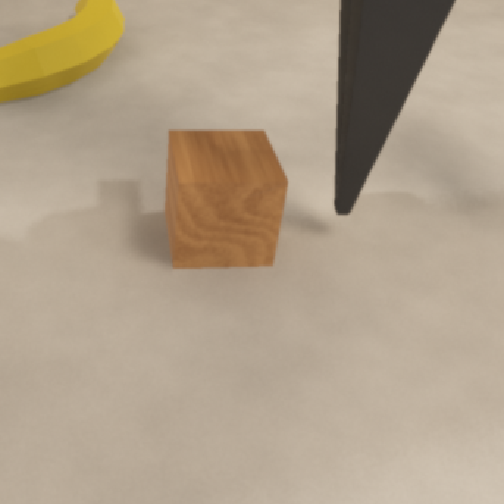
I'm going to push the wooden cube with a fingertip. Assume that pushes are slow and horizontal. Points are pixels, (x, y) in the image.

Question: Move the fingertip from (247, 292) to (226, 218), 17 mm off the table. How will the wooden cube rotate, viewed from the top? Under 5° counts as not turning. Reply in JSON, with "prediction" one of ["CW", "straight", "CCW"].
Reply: {"prediction": "straight"}
